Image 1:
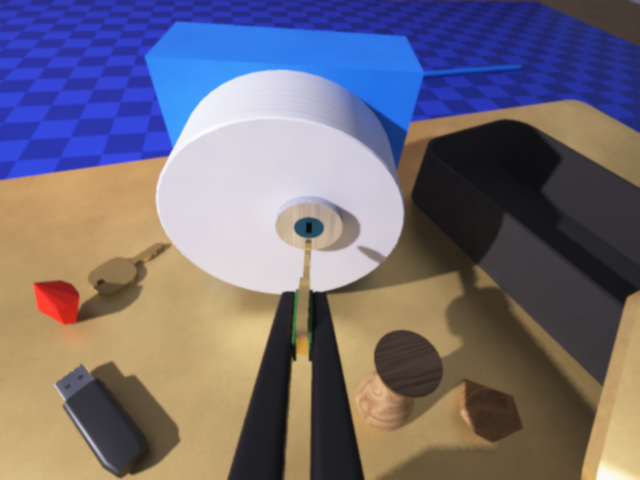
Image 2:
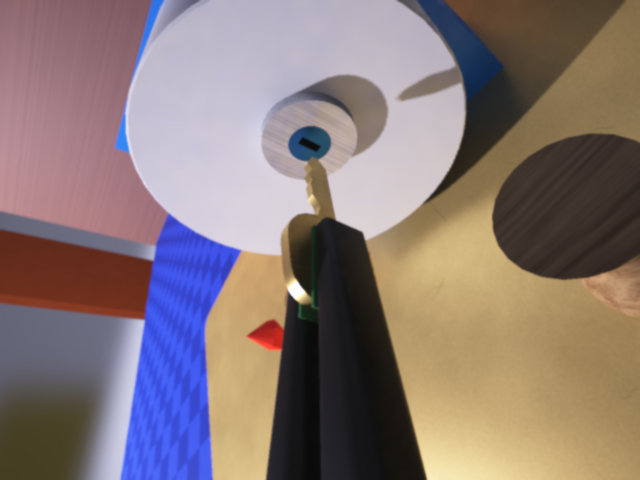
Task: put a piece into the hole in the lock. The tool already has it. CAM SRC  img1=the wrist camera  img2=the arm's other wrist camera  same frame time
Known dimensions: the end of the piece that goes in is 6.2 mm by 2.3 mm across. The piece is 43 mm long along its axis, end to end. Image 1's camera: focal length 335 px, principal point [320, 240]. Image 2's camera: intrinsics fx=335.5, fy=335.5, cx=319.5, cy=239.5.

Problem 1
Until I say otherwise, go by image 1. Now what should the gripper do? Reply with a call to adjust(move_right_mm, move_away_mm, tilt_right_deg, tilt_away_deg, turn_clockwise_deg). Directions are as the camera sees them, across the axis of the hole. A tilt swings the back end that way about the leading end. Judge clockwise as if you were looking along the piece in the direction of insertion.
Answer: adjust(0.0, 0.0, 1, -2, 2)
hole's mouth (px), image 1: [309, 228]
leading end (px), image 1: [308, 240]
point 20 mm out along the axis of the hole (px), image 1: [307, 268]
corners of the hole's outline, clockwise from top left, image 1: [306, 222], [312, 222], [311, 233], [305, 233]
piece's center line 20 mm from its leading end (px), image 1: [305, 285]
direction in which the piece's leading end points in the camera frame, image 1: [0.03, -0.77, 0.64]
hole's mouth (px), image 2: [309, 144]
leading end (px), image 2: [312, 160]
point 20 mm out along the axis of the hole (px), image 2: [318, 196]
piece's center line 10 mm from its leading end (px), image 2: [317, 188]
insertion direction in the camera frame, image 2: [-0.12, -0.80, 0.58]
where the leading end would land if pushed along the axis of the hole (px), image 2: [309, 144]
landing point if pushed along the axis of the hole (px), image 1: [308, 228]
